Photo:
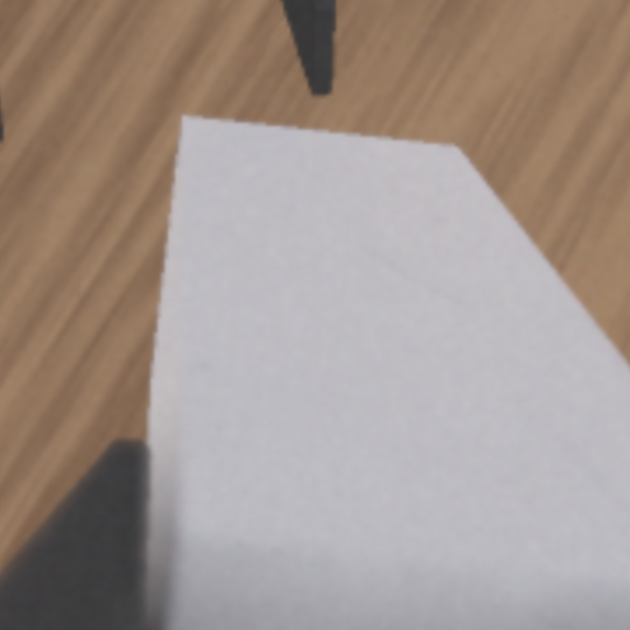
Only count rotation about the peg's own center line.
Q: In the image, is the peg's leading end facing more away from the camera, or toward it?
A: Away

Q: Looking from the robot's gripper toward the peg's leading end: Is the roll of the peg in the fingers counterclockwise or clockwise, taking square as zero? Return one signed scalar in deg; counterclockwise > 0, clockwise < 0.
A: -4

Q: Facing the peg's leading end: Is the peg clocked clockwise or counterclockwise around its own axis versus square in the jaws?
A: Counterclockwise

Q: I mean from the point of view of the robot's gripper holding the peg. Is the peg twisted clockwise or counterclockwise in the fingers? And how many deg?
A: Clockwise, 4°

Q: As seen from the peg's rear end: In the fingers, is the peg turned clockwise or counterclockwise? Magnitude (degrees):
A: Clockwise, 4°
